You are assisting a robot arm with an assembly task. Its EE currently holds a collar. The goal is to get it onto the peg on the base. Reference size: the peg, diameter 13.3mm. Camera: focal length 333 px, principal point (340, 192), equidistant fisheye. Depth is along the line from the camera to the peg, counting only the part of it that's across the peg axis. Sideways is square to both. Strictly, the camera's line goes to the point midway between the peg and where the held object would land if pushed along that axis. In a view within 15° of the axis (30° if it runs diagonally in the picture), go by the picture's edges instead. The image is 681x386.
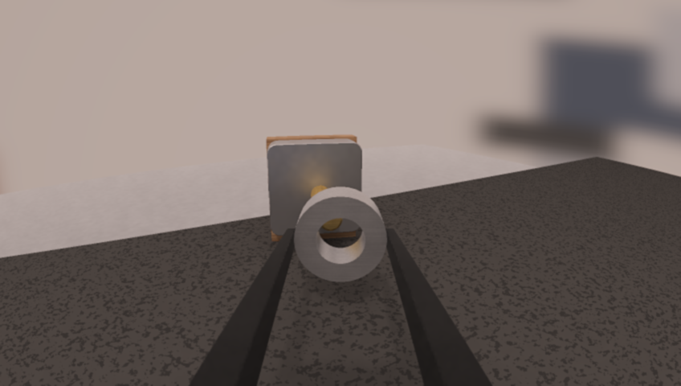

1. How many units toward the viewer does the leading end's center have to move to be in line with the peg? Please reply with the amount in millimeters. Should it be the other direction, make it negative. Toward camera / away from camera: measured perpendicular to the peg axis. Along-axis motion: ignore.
-5
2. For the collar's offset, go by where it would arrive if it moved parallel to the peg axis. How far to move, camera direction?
5 mm away from the camera.
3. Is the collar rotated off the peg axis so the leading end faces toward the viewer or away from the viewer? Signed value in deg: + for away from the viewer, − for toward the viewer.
4
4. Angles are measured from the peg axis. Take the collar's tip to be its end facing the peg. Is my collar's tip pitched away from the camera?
Yes.
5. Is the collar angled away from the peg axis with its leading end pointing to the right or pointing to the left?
Right
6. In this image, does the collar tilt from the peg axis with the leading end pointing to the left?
No
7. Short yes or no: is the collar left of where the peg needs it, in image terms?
No
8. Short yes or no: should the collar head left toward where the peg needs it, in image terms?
Yes
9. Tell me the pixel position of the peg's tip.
(330, 220)
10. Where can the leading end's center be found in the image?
(340, 227)
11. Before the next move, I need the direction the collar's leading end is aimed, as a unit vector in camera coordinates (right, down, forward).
[0.00, -0.26, 0.97]
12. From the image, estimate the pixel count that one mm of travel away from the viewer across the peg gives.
1.7
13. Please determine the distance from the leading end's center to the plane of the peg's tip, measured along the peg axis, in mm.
26
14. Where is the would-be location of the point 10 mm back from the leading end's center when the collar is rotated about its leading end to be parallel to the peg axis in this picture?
(344, 235)
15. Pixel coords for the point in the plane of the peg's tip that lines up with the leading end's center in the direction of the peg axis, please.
(332, 210)
